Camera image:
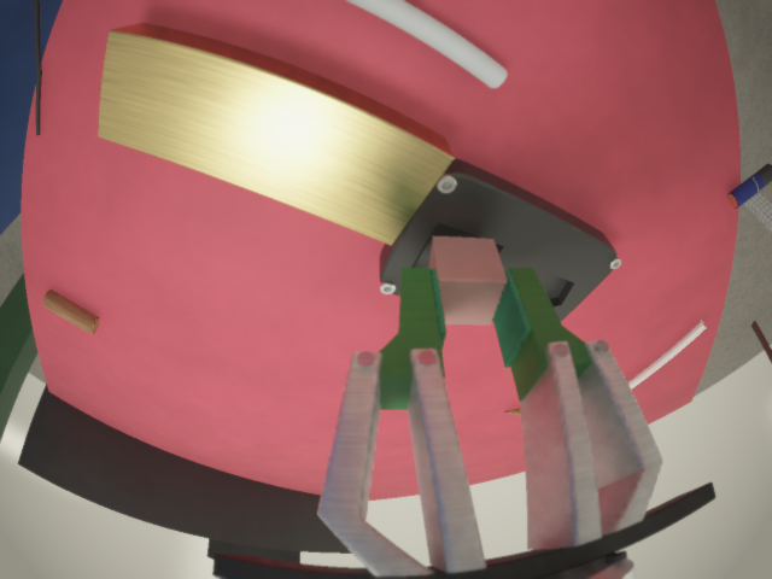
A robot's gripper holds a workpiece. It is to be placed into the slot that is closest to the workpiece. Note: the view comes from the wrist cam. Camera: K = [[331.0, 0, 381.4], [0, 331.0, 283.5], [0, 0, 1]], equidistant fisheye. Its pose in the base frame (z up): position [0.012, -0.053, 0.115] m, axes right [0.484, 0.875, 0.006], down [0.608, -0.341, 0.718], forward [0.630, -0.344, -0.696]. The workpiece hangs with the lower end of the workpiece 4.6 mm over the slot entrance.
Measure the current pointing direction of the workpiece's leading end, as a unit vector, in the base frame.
[0.04, 0.03, -1.00]
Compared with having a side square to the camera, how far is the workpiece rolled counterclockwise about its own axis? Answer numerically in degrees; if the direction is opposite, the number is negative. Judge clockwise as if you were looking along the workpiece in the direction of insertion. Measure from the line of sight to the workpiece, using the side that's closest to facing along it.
-17
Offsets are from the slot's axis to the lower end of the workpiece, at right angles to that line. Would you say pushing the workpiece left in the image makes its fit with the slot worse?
No
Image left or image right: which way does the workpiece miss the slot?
Image right
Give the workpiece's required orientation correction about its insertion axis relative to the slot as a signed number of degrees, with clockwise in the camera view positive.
21°
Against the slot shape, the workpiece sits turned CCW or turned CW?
CCW
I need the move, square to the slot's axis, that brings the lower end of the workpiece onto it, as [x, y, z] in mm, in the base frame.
[4.6, -3.0, 0.0]
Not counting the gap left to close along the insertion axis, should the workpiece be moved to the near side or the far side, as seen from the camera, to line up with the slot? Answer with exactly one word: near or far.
far
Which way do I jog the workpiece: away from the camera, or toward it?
away
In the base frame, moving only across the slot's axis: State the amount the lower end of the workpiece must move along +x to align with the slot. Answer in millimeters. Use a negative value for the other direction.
4.6
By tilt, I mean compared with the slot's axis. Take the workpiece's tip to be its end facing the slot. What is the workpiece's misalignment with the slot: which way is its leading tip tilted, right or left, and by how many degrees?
Right, 2 degrees
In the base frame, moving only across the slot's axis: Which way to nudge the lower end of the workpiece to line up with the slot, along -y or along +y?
-y
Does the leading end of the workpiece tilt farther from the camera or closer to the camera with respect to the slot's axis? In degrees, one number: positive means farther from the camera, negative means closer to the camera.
2
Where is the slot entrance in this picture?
[454, 262]
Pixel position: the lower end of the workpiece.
[458, 260]
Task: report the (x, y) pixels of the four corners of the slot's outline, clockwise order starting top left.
[440, 227], [498, 248], [465, 291], [410, 276]
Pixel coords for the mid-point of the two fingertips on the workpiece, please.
[465, 290]
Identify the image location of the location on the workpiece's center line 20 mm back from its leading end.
[465, 296]
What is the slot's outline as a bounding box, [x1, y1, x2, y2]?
[410, 227, 498, 291]
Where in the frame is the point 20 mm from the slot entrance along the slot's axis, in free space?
[462, 298]
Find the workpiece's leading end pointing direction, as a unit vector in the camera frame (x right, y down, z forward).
[0.04, -0.70, 0.71]
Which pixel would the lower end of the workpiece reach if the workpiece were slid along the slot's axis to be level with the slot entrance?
[456, 252]
